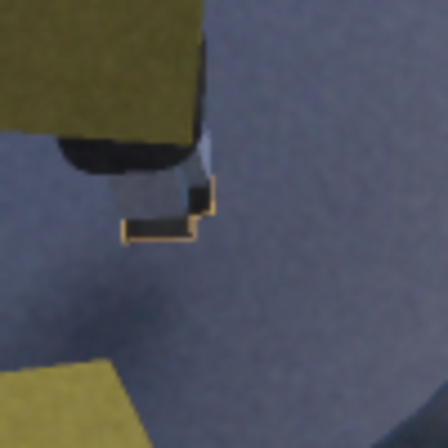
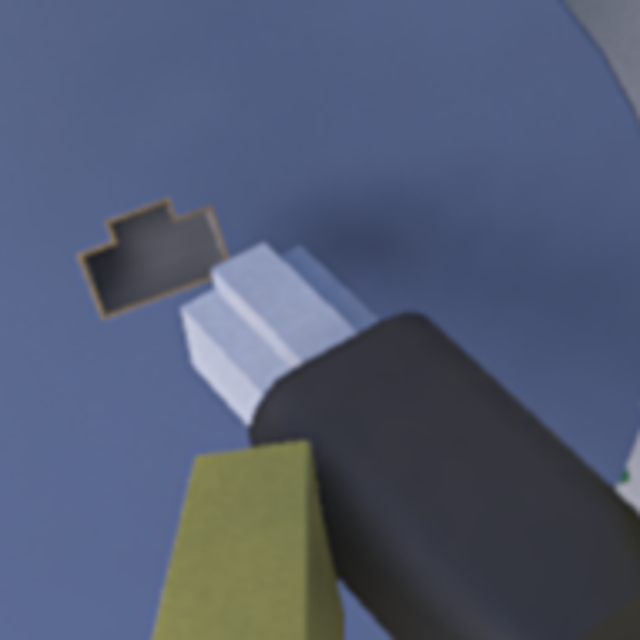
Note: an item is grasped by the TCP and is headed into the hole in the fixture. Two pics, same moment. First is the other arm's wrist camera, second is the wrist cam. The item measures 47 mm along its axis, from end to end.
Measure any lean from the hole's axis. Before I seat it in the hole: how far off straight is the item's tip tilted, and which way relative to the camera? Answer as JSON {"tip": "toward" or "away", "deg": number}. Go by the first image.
{"tip": "away", "deg": 17}
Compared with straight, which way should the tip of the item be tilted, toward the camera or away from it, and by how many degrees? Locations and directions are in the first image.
Toward the camera, 17°
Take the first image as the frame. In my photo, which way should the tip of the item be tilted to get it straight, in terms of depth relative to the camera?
Toward the camera
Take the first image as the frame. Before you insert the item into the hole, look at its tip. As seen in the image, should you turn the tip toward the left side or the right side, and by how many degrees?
The left side, 7 degrees
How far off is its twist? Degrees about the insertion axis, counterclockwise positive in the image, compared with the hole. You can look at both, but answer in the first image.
-5
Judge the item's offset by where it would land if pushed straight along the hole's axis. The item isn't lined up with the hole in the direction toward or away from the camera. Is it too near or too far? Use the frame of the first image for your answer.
Too near
